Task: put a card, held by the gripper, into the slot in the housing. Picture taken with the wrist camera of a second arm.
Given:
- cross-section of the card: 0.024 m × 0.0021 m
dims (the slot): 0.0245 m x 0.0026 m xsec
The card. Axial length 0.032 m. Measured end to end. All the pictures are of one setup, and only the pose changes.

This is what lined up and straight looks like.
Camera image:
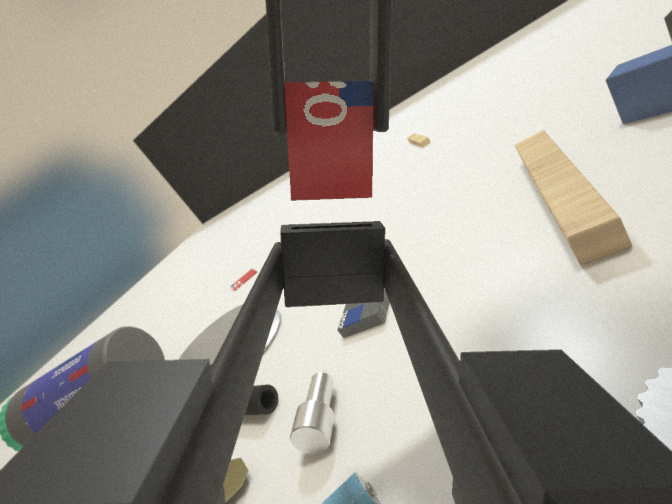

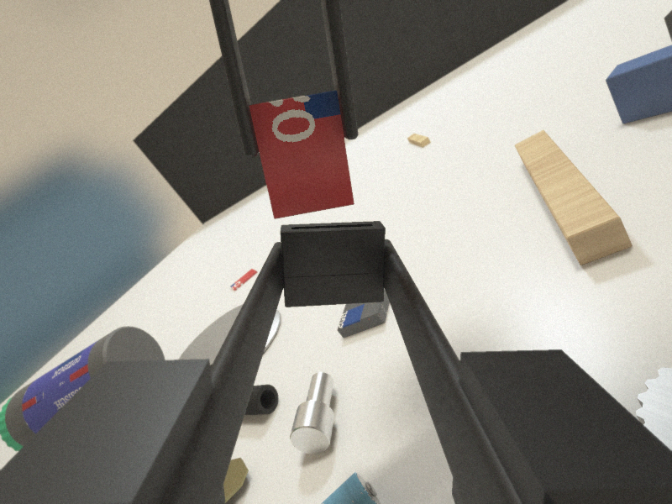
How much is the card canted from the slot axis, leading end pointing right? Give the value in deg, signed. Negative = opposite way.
8
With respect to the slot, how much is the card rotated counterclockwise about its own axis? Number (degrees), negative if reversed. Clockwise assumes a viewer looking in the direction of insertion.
0
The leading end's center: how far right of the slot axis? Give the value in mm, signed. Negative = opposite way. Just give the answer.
-5
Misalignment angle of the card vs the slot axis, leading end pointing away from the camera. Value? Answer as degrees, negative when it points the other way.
0
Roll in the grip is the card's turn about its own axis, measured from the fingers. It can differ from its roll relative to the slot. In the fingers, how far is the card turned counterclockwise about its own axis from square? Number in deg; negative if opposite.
0
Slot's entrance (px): (332, 226)
